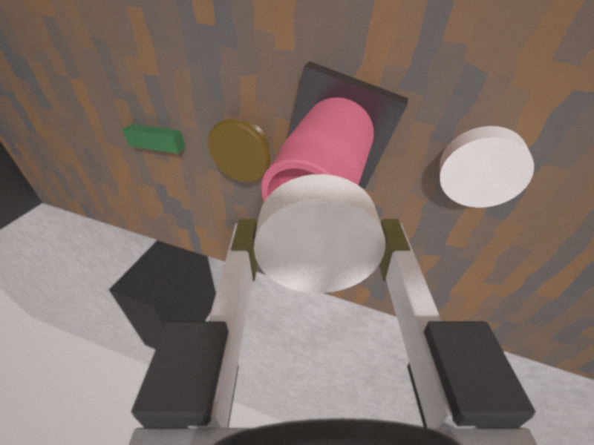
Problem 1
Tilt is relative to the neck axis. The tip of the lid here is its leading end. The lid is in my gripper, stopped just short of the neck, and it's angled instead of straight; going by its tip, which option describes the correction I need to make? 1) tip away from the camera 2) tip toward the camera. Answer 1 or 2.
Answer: 2

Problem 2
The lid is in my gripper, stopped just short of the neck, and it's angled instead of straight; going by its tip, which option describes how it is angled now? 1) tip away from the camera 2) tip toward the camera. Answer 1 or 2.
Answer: 1

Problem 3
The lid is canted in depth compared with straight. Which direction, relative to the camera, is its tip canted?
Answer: Away from the camera

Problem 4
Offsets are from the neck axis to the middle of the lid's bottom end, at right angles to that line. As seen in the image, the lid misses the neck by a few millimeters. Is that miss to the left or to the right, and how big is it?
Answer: To the right, 14.1 mm

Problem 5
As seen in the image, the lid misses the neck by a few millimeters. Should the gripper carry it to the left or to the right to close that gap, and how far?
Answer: To the left, 14.1 mm

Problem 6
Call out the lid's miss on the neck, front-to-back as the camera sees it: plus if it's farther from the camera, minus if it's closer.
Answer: -11.6 mm

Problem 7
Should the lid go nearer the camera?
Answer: No

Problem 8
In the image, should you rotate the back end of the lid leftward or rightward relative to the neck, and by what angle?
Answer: Leftward, 16.3°
